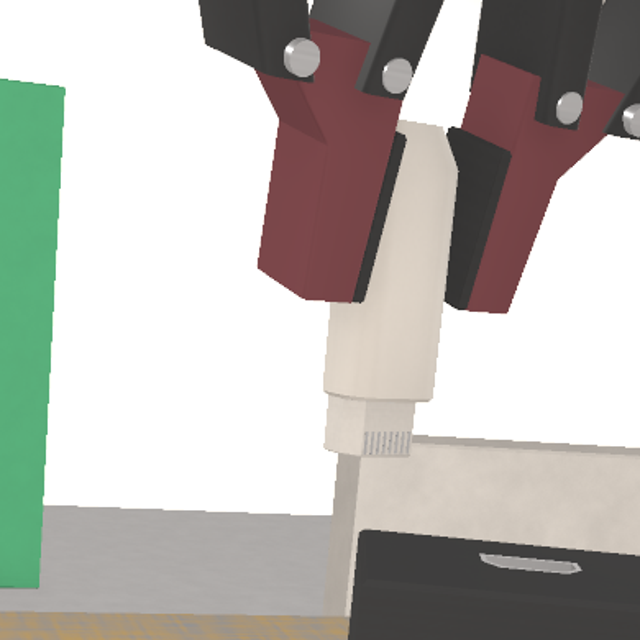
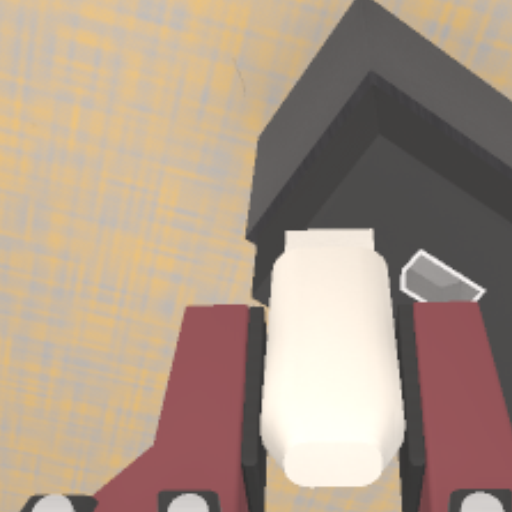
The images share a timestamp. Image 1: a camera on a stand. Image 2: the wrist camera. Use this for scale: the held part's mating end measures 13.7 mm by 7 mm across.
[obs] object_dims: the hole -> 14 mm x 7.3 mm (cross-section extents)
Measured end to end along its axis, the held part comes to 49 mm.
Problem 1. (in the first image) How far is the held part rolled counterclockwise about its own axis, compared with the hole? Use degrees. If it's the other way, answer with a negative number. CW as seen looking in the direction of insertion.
+36.1
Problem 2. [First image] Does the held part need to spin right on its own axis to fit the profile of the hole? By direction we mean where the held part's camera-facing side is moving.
No
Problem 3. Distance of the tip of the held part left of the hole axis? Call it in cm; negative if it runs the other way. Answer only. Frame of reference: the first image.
+2.66
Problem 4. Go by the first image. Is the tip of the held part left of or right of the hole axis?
Left
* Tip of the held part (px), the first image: (372, 453)
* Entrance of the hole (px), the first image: (531, 564)
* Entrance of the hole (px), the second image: (438, 286)
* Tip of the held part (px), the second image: (329, 248)
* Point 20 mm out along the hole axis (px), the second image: (450, 352)
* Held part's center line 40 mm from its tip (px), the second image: (332, 411)
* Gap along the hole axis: 1.46 cm
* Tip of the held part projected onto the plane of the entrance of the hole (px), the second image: (328, 204)
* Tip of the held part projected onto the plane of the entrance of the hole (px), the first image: (362, 545)
